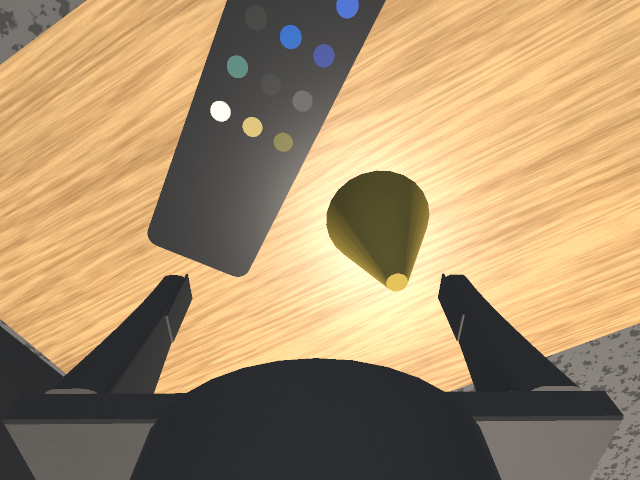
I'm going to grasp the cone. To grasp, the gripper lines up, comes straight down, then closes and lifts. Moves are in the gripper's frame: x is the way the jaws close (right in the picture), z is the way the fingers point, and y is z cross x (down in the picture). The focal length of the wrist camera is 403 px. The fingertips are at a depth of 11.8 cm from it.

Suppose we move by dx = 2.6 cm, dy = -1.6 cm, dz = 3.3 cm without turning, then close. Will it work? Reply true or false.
false

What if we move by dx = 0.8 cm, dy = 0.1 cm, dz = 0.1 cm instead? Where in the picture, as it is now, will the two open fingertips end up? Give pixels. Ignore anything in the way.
[218, 285] and [464, 284]

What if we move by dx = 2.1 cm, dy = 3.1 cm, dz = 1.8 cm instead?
[272, 328] and [469, 327]

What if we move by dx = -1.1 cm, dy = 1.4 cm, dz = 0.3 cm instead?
[164, 317] and [396, 316]
